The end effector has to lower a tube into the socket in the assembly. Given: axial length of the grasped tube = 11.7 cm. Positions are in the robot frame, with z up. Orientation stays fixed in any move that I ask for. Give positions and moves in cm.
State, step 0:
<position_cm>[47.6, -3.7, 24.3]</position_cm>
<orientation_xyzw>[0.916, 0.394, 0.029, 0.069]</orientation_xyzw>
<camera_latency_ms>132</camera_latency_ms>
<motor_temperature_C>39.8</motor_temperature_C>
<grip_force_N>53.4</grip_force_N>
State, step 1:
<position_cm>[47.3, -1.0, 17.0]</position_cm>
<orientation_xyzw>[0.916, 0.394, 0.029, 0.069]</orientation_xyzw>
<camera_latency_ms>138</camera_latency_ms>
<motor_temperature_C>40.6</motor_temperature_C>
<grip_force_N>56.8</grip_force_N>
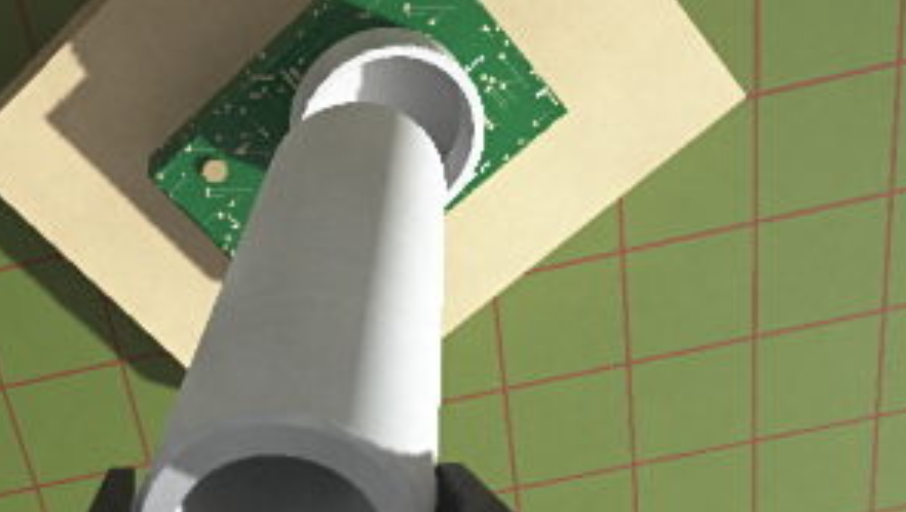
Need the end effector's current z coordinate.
17.0 cm

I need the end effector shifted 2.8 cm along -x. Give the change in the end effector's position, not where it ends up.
[-2.8, 0.0, 0.0]

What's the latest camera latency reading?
138 ms

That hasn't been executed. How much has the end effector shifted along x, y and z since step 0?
[-0.3, 2.7, -7.3]
